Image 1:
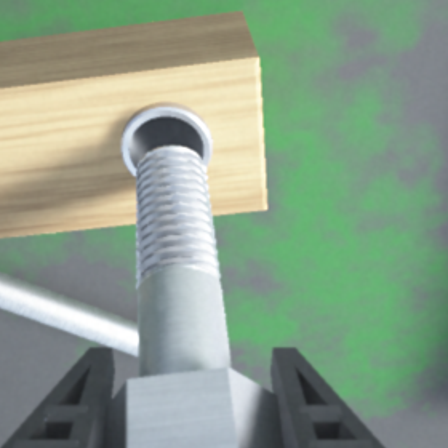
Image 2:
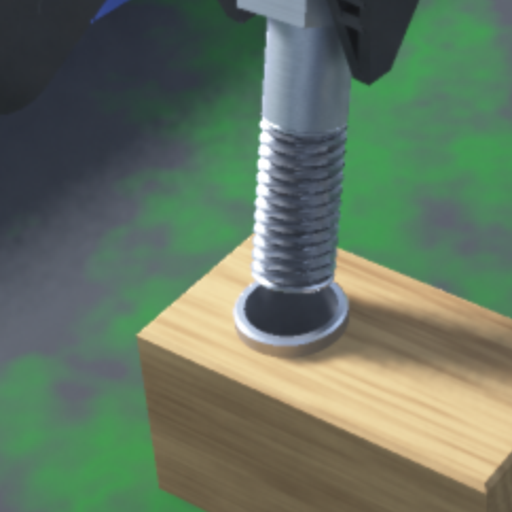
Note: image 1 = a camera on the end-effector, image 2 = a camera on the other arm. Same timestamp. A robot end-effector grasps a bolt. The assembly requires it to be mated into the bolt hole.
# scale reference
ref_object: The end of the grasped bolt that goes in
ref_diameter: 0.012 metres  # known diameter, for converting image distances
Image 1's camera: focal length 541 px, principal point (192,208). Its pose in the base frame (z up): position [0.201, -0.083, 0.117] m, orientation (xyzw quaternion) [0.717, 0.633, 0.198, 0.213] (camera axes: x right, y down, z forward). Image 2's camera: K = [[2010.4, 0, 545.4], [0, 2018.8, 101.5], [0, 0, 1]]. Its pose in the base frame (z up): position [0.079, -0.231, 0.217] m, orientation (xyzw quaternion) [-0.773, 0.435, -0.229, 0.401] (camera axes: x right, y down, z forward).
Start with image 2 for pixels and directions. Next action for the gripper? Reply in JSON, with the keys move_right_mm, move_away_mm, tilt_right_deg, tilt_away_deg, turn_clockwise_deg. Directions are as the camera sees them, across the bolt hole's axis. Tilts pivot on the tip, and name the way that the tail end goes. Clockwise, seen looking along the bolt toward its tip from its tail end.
{"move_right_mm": -0.6, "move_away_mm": -1.6, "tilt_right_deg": -8, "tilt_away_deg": -13, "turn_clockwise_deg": 0}
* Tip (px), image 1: (170,170)
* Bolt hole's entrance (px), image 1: (166,151)
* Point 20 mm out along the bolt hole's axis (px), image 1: (162,217)
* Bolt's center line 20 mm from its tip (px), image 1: (177,267)
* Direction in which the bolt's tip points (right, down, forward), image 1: [-0.08, -0.75, 0.66]
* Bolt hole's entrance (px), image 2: (291,305)
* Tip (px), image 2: (293,275)
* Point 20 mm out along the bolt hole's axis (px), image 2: (281,190)
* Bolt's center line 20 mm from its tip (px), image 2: (303,143)
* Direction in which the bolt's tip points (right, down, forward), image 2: [-0.11, 0.93, 0.36]
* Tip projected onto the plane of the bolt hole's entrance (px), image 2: (295,297)
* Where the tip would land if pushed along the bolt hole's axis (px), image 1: (170,159)

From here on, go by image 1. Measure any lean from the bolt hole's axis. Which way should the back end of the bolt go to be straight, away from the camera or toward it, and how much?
Toward the camera, 15 degrees.
